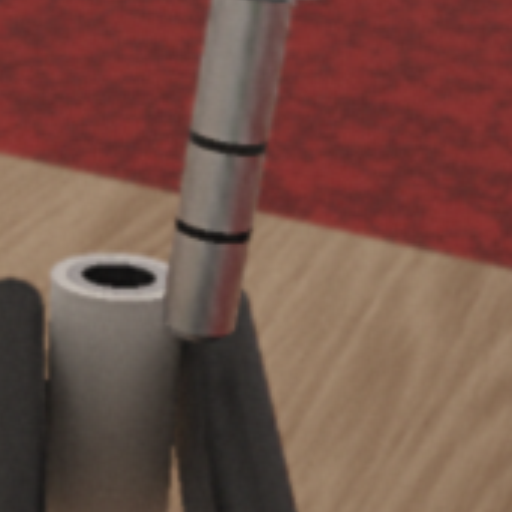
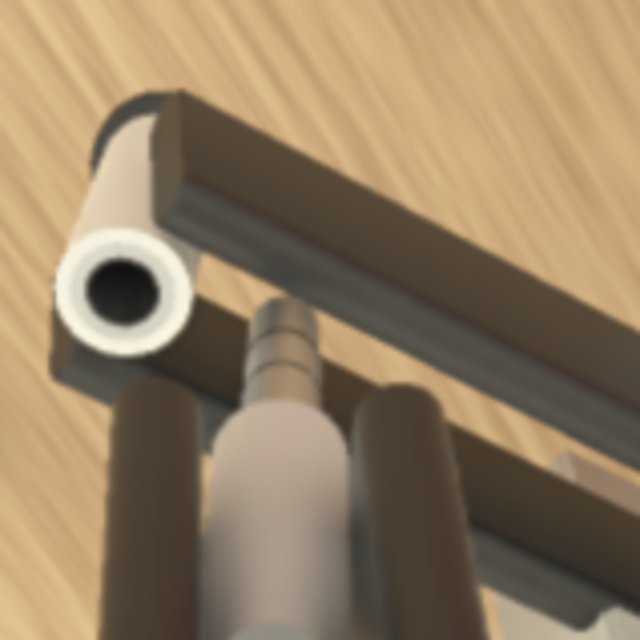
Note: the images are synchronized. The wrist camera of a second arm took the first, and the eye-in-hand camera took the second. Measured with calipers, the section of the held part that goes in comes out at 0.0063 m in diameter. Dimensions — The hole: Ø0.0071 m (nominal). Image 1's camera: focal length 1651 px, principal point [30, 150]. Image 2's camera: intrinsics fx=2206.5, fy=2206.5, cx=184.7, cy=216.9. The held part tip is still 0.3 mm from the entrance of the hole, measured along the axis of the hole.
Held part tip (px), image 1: [195, 331]
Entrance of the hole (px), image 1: [118, 276]
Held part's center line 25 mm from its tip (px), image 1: [244, 43]
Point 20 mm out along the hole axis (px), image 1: [132, 64]
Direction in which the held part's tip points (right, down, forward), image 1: [-0.13, 0.95, 0.27]
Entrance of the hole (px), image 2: [122, 292]
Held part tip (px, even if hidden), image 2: [284, 325]
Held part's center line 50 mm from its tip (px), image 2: [275, 582]
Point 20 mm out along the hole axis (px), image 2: [90, 390]
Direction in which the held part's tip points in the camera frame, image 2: [0.06, -0.31, 0.95]
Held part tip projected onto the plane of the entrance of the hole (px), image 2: [284, 323]
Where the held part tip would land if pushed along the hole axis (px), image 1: [195, 335]

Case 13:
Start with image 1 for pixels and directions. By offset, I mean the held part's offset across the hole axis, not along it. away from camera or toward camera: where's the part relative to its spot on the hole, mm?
toward camera, 13.3 mm

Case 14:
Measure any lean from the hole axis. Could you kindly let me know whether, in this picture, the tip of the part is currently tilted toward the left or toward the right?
The tip is tilted toward the left.

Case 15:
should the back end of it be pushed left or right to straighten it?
left
